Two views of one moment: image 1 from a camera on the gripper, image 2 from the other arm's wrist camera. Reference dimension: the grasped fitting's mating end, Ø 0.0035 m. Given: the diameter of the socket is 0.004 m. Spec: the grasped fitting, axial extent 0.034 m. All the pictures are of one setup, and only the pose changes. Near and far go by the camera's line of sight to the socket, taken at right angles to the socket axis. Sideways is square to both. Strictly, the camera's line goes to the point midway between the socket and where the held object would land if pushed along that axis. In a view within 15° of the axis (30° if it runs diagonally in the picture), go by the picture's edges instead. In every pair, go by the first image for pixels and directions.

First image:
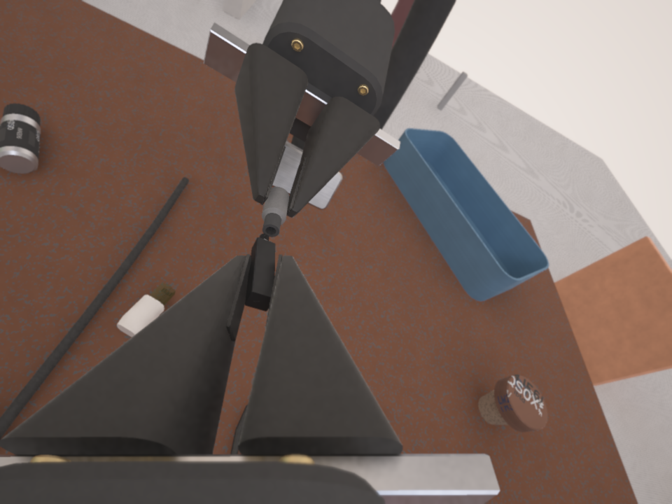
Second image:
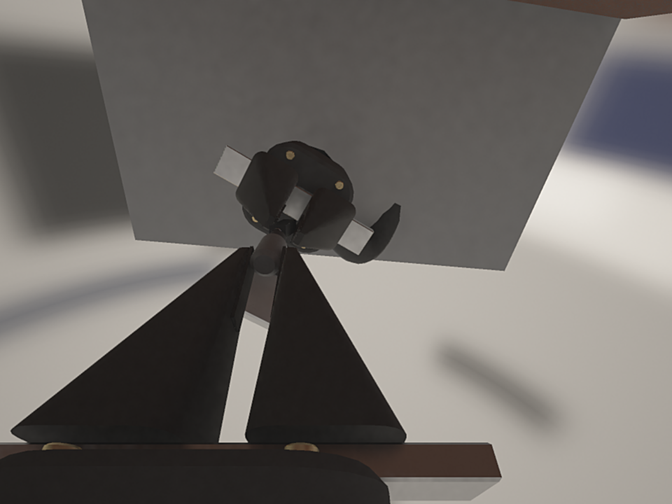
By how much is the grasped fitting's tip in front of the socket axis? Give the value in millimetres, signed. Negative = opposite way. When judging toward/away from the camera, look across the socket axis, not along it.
1
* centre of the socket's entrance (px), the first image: (270,230)

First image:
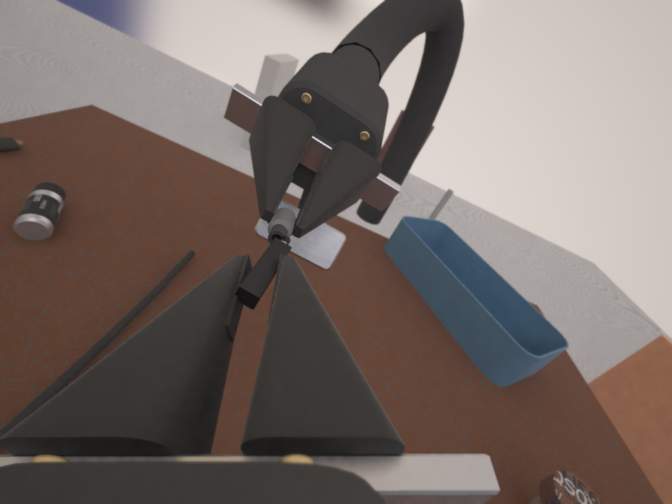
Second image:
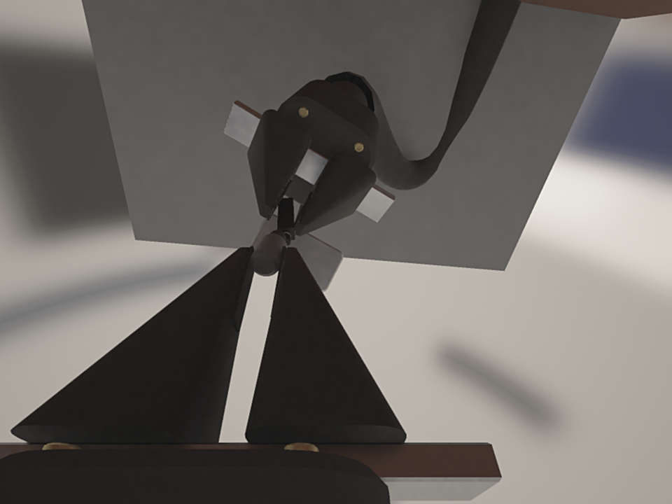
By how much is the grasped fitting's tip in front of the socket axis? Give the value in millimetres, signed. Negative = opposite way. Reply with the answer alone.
1
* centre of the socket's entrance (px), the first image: (276,239)

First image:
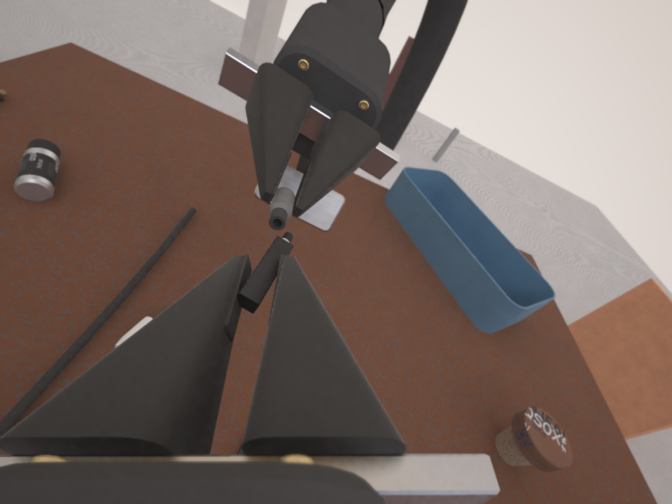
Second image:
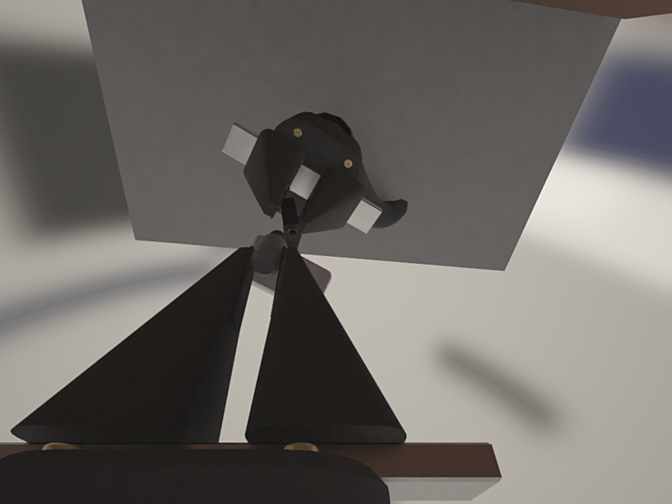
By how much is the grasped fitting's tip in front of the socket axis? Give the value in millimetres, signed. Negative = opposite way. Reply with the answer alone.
2
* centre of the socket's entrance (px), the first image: (277,223)

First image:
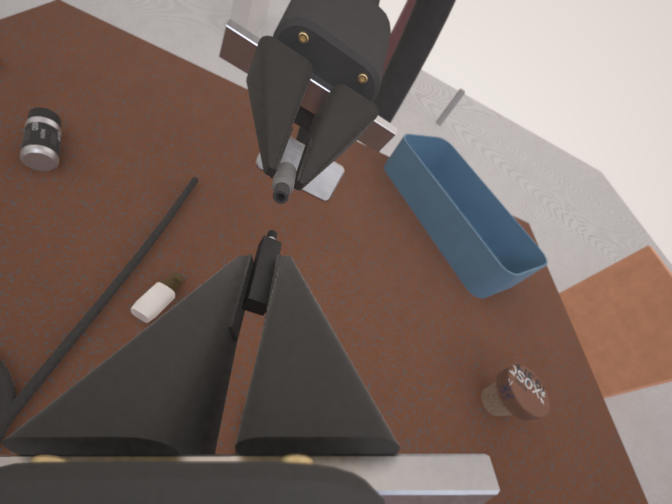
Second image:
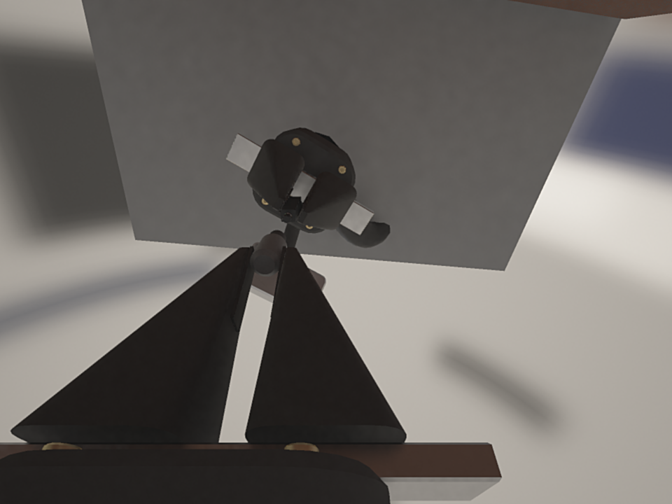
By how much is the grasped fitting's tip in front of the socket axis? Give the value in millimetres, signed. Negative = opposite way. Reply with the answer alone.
0
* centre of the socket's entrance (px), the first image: (280,197)
